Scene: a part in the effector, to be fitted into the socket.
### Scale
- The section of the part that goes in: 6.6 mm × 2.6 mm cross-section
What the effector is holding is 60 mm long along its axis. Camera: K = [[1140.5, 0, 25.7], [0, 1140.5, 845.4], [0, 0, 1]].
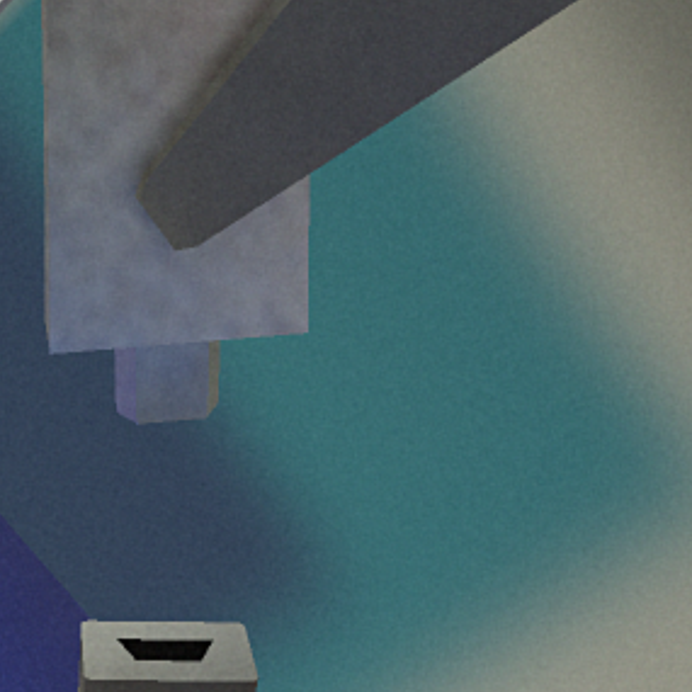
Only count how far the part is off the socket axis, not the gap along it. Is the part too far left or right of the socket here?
left
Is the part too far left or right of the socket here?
left
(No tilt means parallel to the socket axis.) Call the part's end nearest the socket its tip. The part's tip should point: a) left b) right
a
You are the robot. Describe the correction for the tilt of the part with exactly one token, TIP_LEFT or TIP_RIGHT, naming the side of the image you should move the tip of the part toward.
TIP_LEFT
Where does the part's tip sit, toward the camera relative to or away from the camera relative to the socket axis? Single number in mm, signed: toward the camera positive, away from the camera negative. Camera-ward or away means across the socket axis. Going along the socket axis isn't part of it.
-0.8
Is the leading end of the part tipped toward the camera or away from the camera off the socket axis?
toward
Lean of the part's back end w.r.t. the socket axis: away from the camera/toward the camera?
away
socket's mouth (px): (166, 650)
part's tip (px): (169, 415)
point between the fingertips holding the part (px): (145, 210)
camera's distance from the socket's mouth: 8.5 cm
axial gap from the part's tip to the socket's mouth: 16.8 mm
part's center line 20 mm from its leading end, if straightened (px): (204, 34)
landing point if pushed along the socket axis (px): (148, 643)
